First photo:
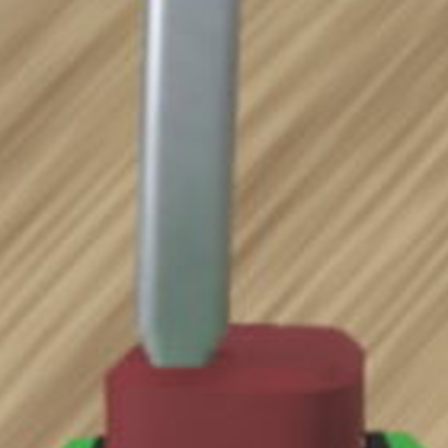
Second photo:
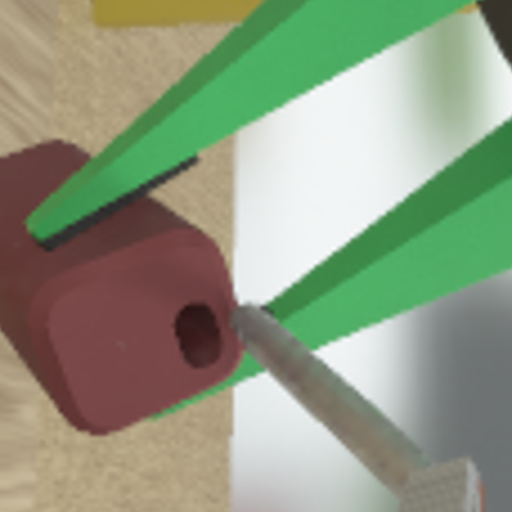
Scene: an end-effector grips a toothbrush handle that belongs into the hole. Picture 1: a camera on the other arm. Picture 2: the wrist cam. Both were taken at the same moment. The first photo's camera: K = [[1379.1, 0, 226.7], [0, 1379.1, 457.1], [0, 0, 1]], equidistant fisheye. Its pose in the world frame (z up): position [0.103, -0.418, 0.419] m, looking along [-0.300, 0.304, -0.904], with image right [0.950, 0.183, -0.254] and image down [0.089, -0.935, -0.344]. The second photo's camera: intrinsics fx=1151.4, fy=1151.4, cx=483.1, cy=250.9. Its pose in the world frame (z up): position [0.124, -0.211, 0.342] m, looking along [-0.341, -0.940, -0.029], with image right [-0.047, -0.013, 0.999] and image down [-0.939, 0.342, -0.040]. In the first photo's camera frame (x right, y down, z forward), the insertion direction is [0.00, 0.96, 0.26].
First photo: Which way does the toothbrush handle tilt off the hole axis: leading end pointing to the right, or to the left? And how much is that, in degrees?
2° left
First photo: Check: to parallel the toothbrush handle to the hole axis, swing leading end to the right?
yes
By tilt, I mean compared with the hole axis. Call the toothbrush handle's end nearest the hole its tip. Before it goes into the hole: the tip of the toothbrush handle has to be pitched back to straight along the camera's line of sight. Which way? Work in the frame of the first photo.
Away from the lens
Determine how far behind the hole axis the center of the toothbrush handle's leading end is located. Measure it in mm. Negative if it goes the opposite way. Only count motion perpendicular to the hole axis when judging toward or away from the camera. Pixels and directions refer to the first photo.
-6.9
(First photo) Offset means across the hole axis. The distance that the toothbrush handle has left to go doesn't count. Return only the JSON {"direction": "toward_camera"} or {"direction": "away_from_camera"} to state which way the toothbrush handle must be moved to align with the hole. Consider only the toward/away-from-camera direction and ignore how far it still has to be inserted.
{"direction": "away_from_camera"}
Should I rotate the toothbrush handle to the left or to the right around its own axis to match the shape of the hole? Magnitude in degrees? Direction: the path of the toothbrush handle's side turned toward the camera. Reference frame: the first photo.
14° left
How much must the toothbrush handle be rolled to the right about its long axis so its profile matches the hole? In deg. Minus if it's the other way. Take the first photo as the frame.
-14
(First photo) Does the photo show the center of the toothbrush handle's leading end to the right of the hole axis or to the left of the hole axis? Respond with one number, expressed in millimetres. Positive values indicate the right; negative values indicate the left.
-2.2
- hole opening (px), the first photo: [201, 353]
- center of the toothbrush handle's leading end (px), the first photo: [180, 364]
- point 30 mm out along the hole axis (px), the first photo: [199, 62]
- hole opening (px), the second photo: [198, 335]
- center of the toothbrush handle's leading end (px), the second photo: [245, 321]
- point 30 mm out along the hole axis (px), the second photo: [285, 412]
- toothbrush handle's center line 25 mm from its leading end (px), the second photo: [309, 380]
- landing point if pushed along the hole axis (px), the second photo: [244, 320]
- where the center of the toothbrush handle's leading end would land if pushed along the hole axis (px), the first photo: [180, 367]
